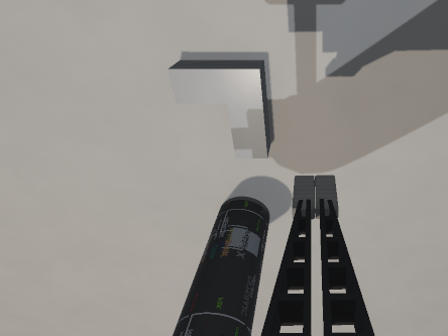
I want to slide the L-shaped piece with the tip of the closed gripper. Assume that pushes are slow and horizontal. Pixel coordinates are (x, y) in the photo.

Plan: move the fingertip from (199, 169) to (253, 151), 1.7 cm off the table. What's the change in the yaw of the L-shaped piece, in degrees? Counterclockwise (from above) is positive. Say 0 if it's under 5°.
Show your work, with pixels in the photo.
In the photo, it goes mostly right.
The center of mass is at (234, 101). Projected to the push's height, it's at (232, 105).
The push's line passes below the center of mass.
Pushing right, below the center of mass, turns it counterclockwise.
Answer: 17
